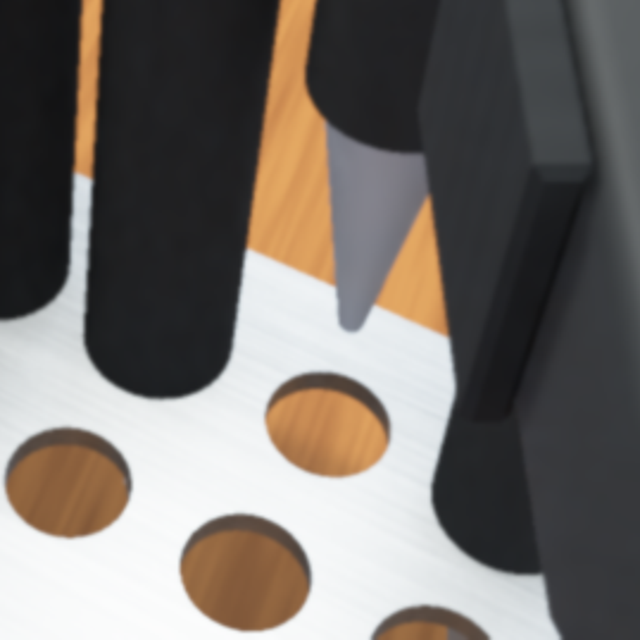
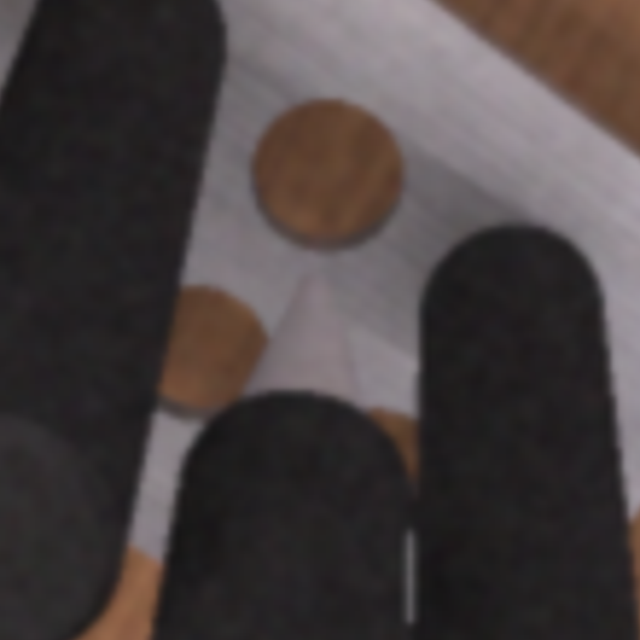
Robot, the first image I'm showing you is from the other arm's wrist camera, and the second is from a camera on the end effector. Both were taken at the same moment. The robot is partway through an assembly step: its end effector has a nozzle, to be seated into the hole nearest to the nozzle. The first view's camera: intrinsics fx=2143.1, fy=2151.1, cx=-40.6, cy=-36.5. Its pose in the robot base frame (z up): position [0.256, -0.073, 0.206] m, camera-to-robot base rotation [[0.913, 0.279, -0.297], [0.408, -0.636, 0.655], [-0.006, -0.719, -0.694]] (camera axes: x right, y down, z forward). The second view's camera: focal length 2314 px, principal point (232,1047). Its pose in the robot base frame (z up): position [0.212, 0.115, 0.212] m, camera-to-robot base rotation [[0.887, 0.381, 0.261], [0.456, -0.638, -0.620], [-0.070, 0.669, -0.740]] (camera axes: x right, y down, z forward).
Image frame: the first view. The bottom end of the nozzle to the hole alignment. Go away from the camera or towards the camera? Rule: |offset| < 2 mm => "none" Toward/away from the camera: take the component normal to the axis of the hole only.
none
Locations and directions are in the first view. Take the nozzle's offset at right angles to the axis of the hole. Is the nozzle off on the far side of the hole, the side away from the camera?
No
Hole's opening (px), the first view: (327,423)
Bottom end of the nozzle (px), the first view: (350,322)
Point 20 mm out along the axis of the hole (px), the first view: (352,295)
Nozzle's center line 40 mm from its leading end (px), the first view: (413,8)
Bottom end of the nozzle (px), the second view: (315,286)
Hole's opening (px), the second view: (327,177)
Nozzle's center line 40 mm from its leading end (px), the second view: (287,567)
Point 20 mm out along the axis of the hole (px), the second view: (316,285)
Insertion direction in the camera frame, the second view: [0.07, -0.67, 0.74]
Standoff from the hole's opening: 17.6 mm
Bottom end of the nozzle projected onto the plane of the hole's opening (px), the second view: (325,191)
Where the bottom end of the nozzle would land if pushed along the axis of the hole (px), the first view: (328,433)
